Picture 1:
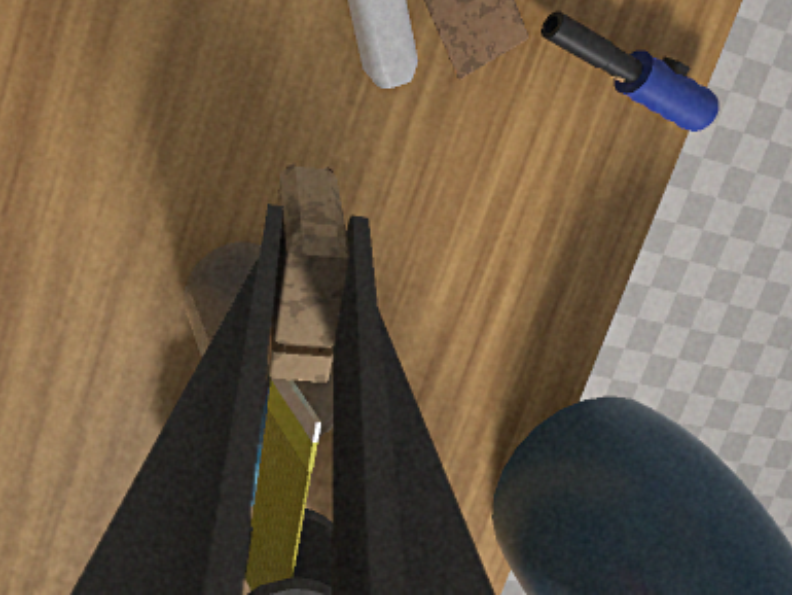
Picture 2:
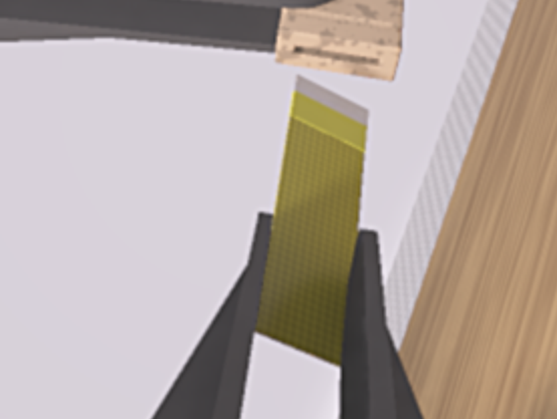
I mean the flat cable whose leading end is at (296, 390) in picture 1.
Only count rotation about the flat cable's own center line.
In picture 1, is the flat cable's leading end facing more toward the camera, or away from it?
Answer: Toward

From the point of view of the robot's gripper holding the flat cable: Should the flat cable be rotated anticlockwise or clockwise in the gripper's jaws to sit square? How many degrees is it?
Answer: Anticlockwise, 24°

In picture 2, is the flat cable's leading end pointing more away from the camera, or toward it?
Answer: Away

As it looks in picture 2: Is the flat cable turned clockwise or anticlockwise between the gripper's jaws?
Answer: Clockwise
